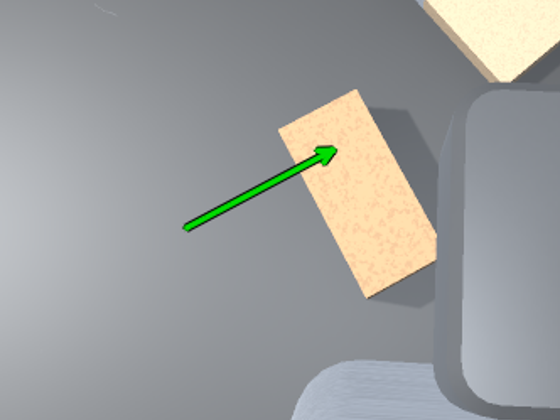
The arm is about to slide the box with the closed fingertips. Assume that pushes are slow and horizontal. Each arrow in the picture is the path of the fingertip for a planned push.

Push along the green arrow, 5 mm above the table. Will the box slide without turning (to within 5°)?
No
